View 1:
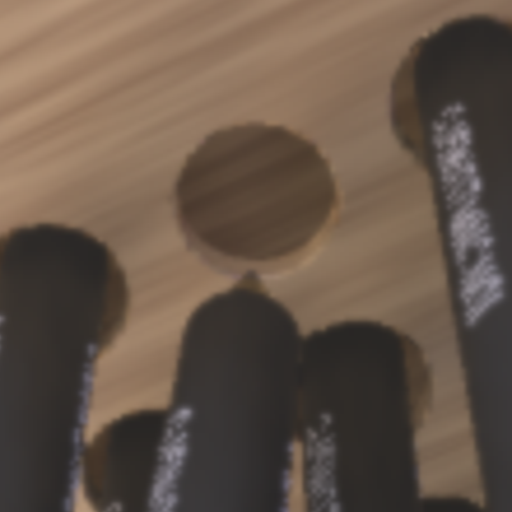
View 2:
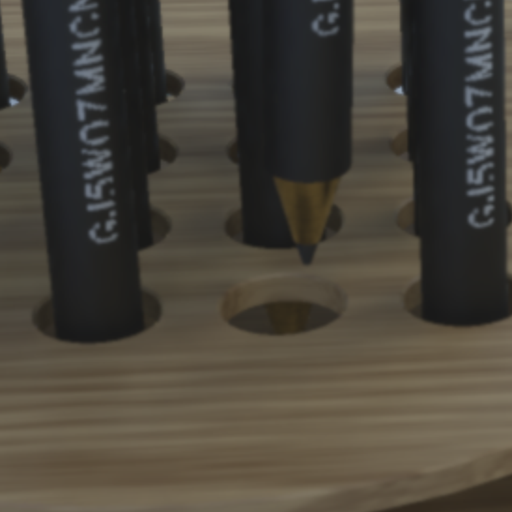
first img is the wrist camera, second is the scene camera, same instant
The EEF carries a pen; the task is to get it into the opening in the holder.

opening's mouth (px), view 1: (256,203)
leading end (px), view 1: (251,275)
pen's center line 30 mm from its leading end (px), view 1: (229,433)
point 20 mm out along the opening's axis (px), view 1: (255,298)
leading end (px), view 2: (306,263)
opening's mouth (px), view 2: (282,303)
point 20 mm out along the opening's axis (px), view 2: (274,157)
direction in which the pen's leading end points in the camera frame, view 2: [-0.07, 0.87, 0.48]
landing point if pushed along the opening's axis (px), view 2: (307,281)
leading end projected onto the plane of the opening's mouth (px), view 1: (252,263)
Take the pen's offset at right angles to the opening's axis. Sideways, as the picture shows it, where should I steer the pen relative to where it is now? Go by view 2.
Further left
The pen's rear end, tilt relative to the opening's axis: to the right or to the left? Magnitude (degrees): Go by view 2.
right, 3°
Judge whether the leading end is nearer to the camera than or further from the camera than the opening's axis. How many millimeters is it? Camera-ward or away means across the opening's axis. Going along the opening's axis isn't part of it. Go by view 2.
further, 5.3 mm
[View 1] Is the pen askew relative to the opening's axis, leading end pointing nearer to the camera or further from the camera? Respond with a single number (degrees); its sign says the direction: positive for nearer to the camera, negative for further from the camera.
0
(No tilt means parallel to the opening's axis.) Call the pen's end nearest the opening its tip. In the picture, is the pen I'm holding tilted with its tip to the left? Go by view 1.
No
